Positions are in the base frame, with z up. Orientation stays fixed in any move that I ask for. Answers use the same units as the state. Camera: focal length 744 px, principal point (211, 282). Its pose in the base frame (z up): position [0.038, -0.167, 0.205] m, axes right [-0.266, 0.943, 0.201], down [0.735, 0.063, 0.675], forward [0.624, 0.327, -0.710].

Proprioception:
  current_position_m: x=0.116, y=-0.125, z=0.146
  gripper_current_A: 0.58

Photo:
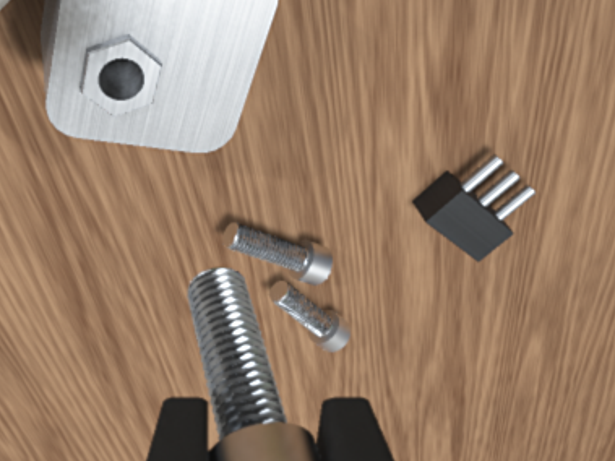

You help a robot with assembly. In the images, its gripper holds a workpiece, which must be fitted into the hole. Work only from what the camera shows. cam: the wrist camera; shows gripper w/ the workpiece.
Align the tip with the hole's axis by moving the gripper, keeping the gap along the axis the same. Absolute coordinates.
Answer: x=0.121, y=-0.131, z=0.146

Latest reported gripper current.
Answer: 0.58 A

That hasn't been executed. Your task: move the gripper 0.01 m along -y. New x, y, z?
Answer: x=0.116, y=-0.135, z=0.146
